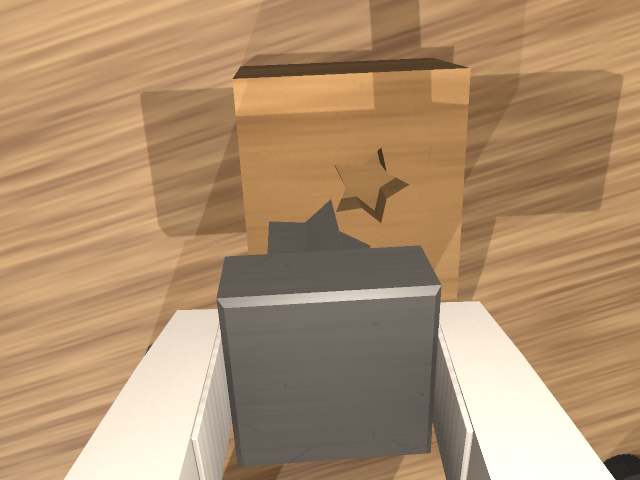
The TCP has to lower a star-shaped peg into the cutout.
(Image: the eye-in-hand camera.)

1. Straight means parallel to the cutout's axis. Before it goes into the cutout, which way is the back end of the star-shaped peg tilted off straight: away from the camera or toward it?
The back end is tilted 2° away from the camera.

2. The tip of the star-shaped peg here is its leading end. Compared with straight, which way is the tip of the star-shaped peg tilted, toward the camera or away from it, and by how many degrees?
Toward the camera, 2°

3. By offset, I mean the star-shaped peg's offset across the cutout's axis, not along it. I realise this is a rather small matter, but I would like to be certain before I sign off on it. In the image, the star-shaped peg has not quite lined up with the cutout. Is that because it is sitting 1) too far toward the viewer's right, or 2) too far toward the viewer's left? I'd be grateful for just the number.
2

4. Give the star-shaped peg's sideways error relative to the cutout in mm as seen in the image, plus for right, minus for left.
-17.9 mm

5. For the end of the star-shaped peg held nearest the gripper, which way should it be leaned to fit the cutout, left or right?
right
